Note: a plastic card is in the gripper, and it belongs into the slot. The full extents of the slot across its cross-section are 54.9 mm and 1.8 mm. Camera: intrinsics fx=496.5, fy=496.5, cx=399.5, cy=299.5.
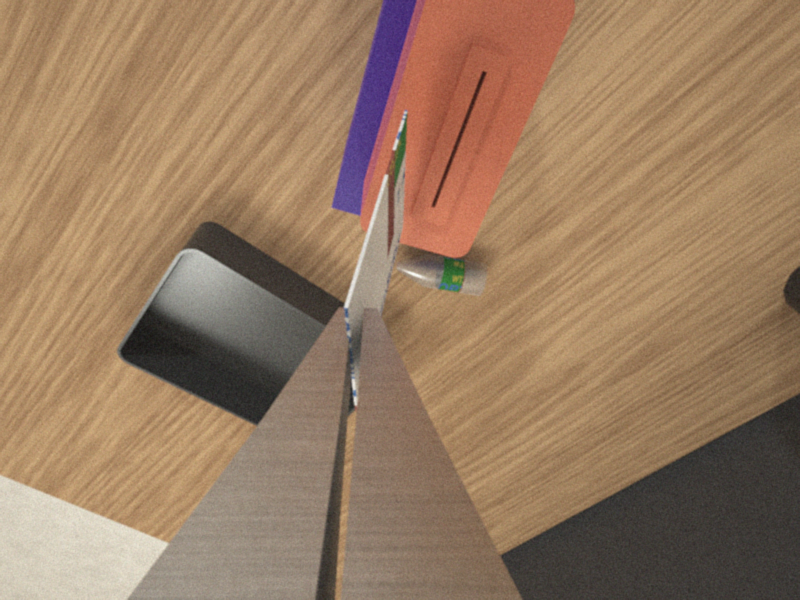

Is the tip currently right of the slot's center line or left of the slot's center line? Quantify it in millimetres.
22.4 mm left
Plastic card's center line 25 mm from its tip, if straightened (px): (406, 200)

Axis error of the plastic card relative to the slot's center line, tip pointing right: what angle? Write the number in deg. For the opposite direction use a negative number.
15
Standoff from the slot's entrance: 9.8 mm
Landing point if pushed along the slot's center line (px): (403, 166)
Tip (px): (404, 174)
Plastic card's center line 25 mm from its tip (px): (392, 218)

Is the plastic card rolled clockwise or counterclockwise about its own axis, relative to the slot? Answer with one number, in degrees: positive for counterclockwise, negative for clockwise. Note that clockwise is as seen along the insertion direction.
15
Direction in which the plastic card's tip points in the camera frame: [0.17, -0.77, 0.61]

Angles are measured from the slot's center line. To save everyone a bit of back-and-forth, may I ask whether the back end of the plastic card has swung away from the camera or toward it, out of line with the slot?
Away

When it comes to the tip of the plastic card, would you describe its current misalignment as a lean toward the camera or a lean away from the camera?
Toward

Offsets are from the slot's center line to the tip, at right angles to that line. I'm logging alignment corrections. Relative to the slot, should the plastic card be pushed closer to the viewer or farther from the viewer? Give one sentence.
It should be pushed closer to the viewer.

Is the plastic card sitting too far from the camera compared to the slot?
Yes
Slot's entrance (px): (456, 144)
